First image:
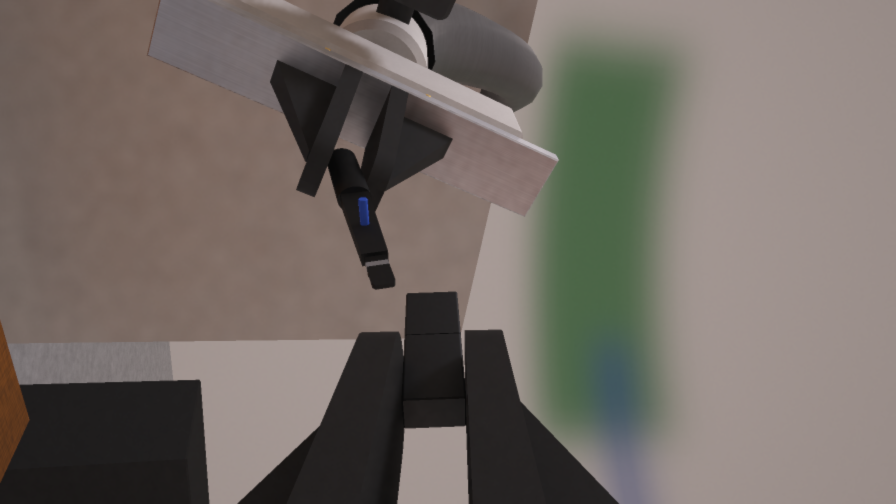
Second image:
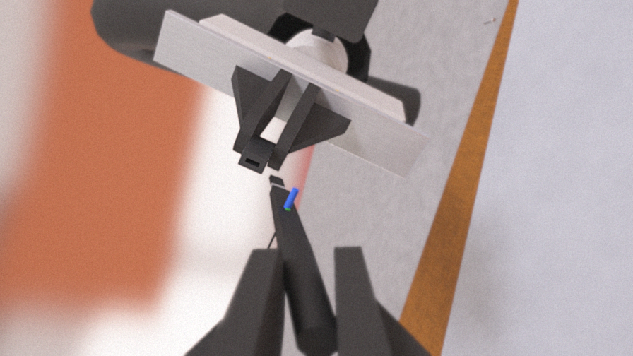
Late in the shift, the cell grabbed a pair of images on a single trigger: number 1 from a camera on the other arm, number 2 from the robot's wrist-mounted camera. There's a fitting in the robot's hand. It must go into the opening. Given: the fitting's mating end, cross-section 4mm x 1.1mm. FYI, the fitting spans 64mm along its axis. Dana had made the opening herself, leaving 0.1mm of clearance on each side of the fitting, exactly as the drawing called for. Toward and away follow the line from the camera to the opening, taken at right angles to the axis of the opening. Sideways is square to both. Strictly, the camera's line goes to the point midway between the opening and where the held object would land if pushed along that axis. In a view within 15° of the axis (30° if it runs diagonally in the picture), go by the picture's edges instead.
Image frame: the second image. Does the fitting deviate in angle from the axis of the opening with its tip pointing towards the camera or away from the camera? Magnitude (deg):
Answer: 1° towards

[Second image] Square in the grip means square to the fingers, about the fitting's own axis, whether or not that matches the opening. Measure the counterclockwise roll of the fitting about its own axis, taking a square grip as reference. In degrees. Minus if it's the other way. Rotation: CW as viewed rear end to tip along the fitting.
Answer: -27

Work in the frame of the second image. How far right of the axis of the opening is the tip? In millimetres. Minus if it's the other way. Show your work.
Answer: Tip at [275, 177], opening at [252, 162]
Gap along the axis ≈ 5.2 mm
Pushed straight in, it lands at [277, 172]
Its miss has a component of 26.4 px right
Scale that way ≈ 3.37 px/mm
Offset = 26.4 / 3.37 = 7.8 mm
So: 7.8

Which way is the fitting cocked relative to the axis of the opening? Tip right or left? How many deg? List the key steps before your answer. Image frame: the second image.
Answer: Tip at [275, 177]
50 mm back along its center line: [304, 285]
If it were straight, that would be at [246, 260]
The difference has a component of 64.2 px right
At about 5.56 px/mm, that's 64.2 / 5.56 = 11.5 mm
Its rear end leans asin(11.5 / 50) = 13° that way, so its tip points left
So: 13° left
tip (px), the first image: [384, 286]
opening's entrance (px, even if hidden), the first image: [432, 304]
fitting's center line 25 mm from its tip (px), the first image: [363, 223]
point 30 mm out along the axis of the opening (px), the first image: [430, 219]
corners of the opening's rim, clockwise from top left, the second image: [246, 157], [259, 163], [258, 167], [244, 161]
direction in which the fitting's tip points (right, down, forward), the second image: [-0.19, -0.39, 0.90]
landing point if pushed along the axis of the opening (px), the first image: [382, 304]
